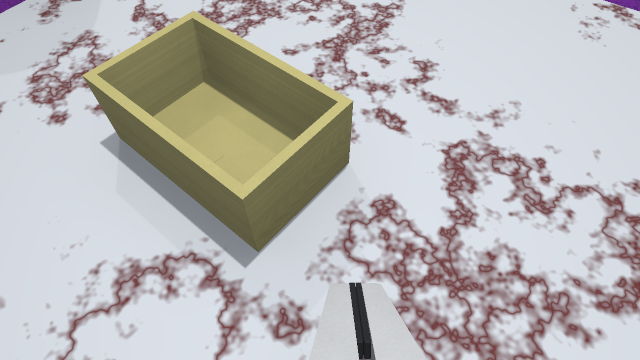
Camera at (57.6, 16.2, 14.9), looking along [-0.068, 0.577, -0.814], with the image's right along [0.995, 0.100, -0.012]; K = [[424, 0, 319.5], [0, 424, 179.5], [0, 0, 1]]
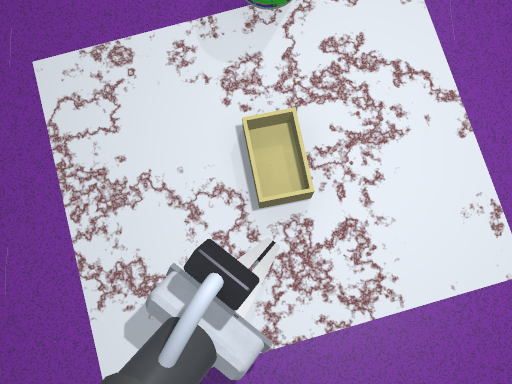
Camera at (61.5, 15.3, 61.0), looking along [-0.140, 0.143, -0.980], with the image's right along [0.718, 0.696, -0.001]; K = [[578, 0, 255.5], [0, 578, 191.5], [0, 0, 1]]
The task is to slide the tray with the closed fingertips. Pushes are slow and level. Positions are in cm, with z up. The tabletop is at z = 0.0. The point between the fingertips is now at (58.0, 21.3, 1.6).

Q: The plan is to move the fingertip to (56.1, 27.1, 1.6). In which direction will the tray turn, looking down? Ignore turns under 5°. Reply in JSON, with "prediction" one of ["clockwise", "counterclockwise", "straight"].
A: {"prediction": "counterclockwise"}
